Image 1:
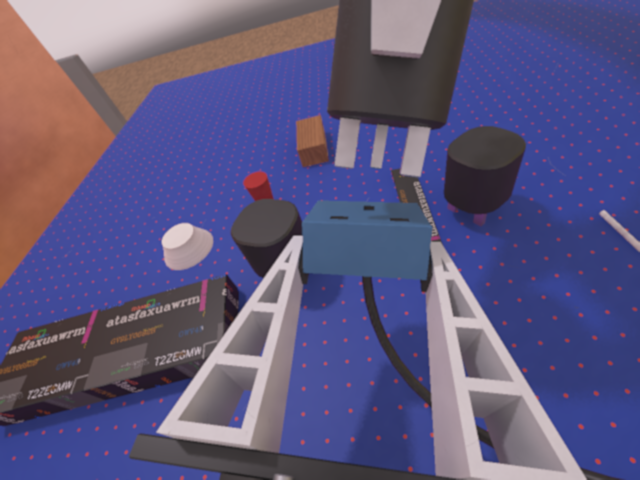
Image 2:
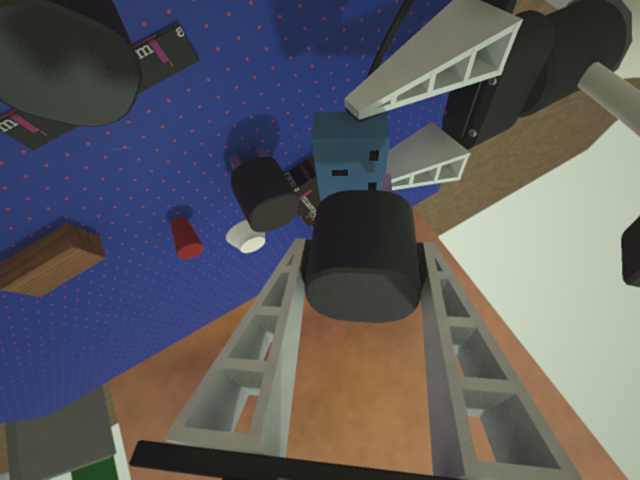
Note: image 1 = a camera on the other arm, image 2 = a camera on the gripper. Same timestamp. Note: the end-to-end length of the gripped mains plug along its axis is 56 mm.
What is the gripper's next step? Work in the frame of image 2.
Swing the gripped mains plug's tail end 7° further from the camera, pivoting on its tip. Shift the gripped mains plug 4.6 mm to the left and 1.6 mm further from the camera. Then slide it straight in.
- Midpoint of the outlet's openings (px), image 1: (368, 212)
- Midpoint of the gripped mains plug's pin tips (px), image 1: (375, 169)
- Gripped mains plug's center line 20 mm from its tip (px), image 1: (385, 110)
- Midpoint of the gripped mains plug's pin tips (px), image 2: (364, 196)
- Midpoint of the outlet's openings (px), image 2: (354, 172)
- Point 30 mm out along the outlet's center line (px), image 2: (354, 219)
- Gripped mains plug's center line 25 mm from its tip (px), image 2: (363, 236)
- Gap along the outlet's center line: 17.4 mm
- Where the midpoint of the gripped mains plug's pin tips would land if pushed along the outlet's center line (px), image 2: (363, 169)
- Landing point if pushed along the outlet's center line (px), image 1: (373, 215)
